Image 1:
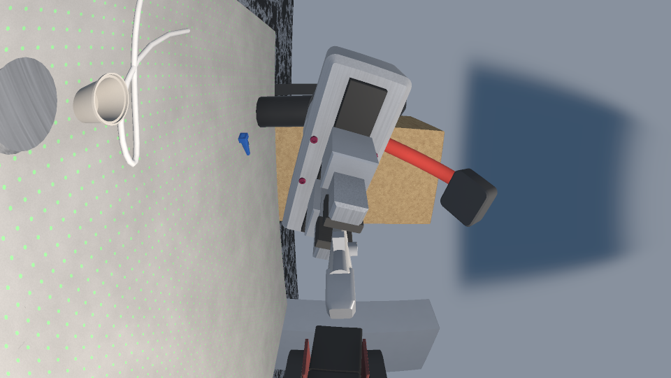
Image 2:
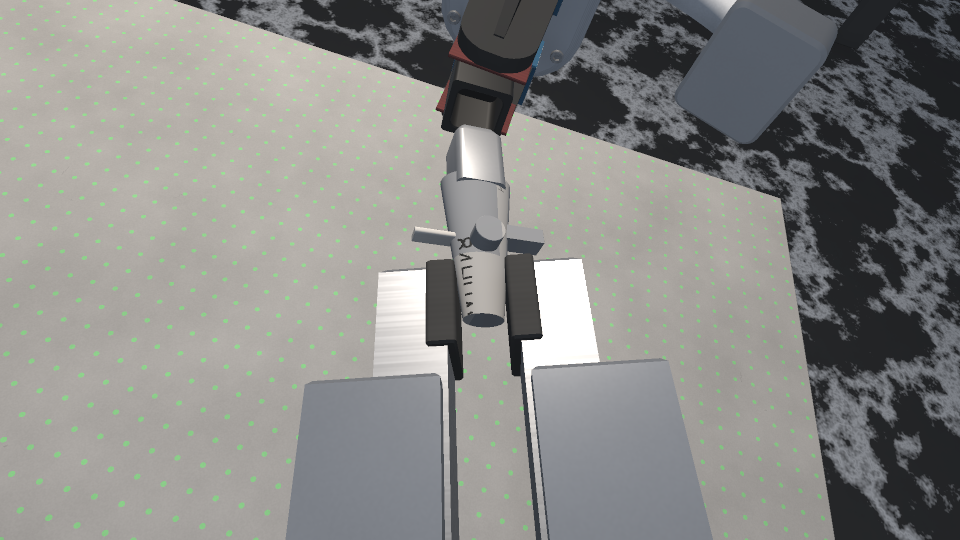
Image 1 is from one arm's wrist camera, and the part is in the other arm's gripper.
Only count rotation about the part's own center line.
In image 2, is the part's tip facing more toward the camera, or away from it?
away

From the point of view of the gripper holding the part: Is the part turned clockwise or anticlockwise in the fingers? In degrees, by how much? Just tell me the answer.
clockwise, 20.1°

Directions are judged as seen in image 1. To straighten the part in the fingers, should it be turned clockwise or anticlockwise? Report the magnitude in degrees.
clockwise, 20.1°

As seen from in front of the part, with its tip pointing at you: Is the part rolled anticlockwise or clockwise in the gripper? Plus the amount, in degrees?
anticlockwise, 20.1°
